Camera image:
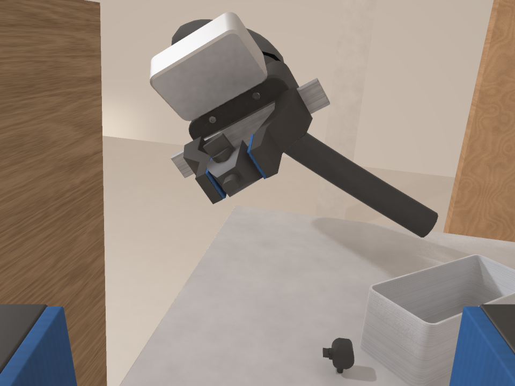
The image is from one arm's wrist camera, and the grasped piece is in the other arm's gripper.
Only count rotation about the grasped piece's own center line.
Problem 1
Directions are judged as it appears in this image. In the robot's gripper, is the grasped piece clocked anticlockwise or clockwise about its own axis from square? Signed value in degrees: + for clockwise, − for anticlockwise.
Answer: -5.3
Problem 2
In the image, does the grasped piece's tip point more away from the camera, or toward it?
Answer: toward
